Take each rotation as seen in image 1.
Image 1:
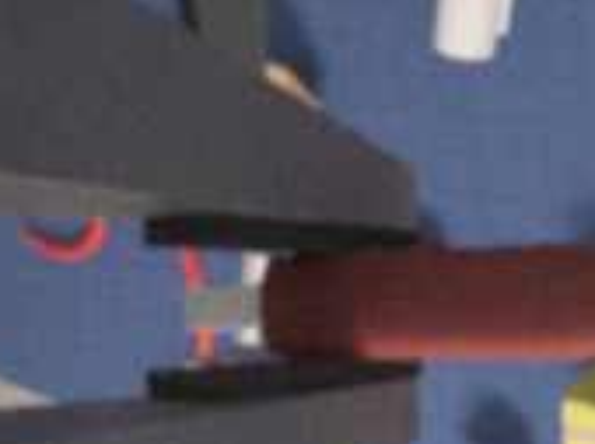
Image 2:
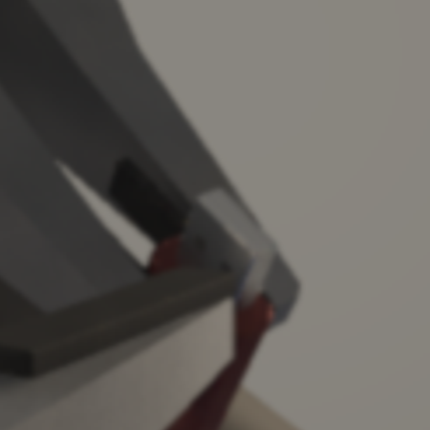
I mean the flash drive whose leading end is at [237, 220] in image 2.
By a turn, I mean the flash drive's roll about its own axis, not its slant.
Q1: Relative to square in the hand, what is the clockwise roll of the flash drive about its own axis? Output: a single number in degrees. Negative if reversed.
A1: 0.0
